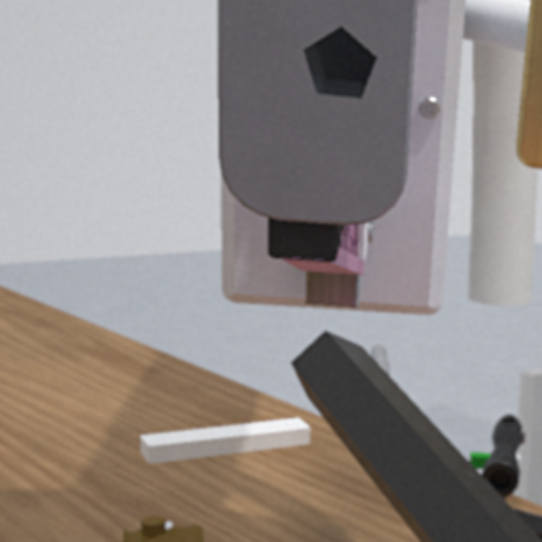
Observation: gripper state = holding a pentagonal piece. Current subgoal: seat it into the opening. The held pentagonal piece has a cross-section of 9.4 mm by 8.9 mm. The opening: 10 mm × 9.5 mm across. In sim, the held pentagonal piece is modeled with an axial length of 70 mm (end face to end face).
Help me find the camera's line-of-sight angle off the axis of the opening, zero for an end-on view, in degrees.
7 degrees

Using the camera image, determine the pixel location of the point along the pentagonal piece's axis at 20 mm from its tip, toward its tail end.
[393, 442]

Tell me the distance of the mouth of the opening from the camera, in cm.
15.4 cm

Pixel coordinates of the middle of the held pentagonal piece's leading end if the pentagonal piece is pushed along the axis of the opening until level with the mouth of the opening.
[338, 294]

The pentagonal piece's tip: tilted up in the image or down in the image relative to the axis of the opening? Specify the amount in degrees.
Up, 8 degrees

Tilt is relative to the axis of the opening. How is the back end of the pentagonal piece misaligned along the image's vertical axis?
Tilted down

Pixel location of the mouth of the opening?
[340, 65]

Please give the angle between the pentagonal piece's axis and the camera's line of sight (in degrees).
35 degrees

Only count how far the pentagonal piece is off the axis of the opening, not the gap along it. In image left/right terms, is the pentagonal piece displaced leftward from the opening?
Yes

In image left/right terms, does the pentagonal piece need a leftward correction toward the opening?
No

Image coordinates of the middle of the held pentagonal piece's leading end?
[326, 363]

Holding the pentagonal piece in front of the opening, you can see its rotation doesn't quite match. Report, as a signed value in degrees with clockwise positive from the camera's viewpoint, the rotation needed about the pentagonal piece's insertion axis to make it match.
+6 degrees

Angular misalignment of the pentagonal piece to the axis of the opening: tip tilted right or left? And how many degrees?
Left, 25 degrees

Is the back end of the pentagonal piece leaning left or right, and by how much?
Right, 25°

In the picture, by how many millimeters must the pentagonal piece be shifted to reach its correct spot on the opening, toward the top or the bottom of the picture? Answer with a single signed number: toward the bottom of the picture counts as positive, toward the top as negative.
-33.2 mm

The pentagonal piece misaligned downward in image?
Yes

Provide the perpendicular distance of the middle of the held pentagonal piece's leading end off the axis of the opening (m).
0.0333 m
